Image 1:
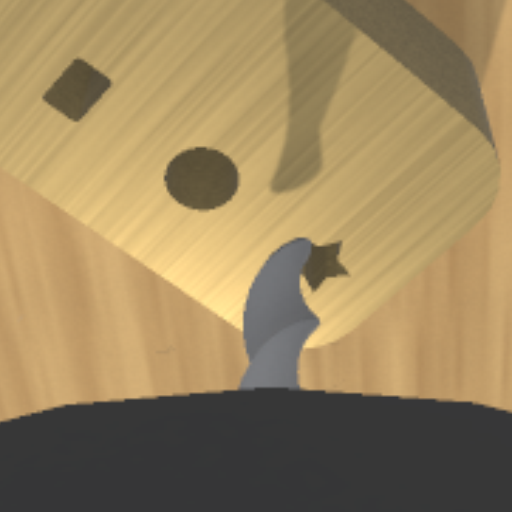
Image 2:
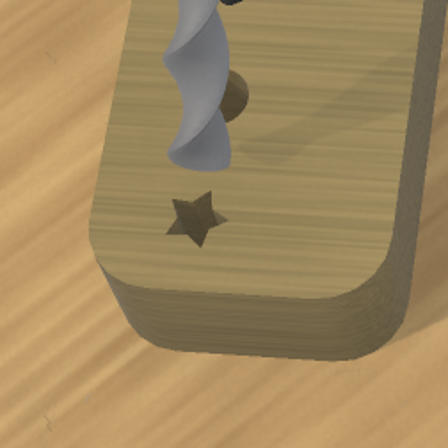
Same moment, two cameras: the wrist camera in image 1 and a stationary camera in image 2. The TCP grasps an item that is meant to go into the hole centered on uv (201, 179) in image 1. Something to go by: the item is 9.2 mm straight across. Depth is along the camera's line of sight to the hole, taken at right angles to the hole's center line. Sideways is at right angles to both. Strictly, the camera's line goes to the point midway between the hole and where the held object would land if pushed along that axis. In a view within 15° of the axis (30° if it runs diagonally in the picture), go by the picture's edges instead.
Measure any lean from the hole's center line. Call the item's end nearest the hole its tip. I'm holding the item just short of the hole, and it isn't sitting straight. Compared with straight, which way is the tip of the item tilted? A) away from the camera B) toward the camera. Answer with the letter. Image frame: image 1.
A
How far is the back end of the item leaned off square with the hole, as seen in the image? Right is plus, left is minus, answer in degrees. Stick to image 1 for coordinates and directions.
-2°
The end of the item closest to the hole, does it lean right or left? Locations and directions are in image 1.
It leans right.
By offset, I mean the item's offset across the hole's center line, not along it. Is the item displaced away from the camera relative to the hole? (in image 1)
Yes
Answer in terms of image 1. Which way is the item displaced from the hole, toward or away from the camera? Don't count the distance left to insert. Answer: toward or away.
away
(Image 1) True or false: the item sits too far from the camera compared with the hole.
True
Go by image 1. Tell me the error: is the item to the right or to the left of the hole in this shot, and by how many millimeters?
To the right, 11 millimeters
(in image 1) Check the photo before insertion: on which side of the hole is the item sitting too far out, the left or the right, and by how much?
The right, 11 mm
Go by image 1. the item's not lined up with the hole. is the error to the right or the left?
to the right
